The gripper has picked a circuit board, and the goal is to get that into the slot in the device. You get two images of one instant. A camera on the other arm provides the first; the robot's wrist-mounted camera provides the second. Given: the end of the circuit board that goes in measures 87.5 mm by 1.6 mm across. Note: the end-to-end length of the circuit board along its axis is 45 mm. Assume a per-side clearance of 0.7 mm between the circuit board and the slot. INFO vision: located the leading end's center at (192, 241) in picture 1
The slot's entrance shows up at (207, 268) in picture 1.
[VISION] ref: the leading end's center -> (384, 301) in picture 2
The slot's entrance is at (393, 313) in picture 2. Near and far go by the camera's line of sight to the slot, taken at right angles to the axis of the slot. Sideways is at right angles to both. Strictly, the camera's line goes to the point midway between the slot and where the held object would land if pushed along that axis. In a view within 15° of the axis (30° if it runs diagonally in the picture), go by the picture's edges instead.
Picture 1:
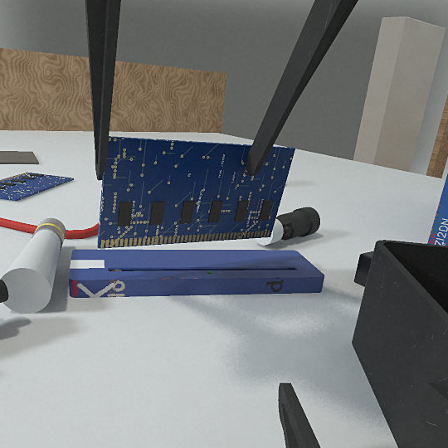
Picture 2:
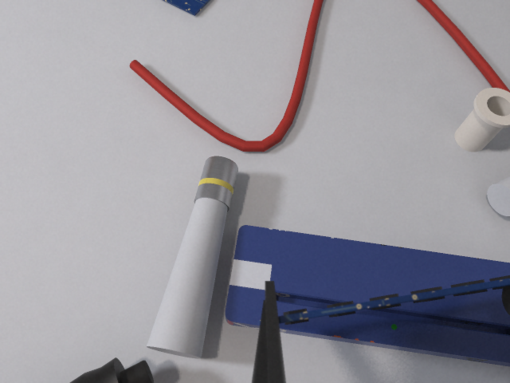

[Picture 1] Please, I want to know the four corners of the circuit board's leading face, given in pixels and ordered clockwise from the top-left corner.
(102, 246), (265, 236), (267, 237), (103, 248)
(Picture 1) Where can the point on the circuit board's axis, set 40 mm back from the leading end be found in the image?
(209, 153)
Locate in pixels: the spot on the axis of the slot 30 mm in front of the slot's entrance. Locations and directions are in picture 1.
(212, 205)
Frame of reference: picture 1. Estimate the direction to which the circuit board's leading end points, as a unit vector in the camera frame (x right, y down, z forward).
[-0.19, 0.85, 0.50]
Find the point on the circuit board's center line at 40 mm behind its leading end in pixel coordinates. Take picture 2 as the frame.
(447, 291)
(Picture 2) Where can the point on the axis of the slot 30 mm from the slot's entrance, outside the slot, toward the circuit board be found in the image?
(427, 295)
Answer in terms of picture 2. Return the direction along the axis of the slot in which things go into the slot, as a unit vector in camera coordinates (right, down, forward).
[-0.04, 0.45, 0.89]
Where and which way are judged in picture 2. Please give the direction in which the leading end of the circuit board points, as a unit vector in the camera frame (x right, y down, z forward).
[-0.10, 0.31, 0.95]
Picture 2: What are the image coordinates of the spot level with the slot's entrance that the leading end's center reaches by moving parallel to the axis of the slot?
(373, 309)
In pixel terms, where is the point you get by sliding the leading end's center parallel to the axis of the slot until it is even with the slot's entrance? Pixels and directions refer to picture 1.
(190, 268)
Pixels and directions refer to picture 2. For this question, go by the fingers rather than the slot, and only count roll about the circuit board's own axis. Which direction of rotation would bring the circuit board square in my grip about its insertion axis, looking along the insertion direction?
Clockwise
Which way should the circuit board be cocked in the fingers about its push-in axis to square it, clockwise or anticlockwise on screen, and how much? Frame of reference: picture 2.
clockwise, 9°
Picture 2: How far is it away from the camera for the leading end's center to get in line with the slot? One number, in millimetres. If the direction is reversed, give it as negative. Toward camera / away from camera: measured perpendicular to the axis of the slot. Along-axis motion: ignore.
+5.8
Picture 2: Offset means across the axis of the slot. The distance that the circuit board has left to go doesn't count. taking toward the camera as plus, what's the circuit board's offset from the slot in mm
+5.8 mm
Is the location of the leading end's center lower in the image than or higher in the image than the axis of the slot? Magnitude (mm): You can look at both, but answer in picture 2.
higher, 4.8 mm
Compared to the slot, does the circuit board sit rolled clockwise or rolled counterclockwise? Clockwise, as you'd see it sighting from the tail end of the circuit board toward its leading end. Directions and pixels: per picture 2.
counterclockwise
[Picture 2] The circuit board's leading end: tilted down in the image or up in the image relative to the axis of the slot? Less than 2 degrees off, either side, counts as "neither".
up
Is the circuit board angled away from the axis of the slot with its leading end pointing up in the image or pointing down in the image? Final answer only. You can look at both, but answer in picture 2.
up
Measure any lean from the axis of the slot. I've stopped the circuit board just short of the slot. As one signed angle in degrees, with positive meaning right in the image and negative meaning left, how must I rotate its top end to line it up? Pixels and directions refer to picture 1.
-6°
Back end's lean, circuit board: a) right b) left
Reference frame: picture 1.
a
